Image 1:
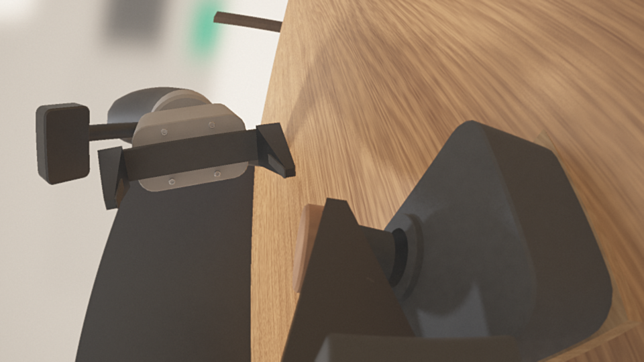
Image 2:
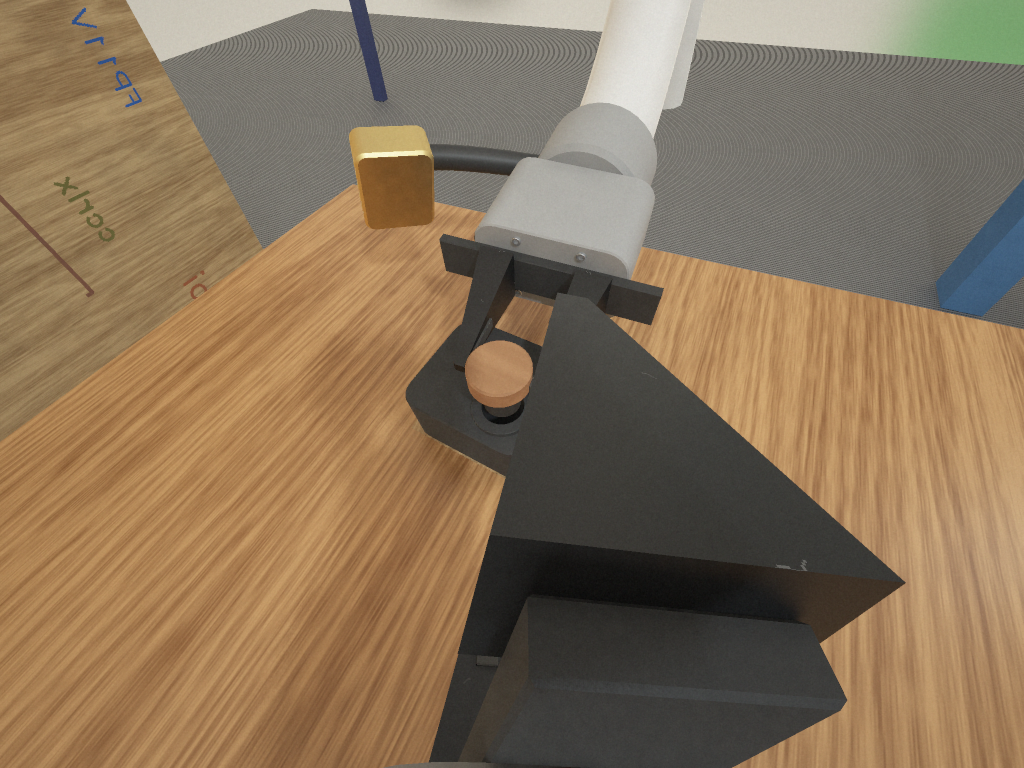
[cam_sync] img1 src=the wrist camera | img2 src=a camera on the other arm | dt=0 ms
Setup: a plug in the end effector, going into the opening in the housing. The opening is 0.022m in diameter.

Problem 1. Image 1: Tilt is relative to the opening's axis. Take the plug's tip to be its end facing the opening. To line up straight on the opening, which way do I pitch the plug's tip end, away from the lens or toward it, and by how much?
Away from the lens, 4°
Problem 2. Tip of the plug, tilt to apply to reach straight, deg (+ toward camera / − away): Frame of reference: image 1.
-4°
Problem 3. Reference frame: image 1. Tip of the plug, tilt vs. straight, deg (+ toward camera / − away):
4°
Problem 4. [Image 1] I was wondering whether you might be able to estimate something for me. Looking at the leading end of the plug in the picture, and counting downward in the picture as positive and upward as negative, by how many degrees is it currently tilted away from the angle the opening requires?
-3°
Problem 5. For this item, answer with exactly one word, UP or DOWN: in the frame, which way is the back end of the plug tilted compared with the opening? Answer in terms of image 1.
DOWN
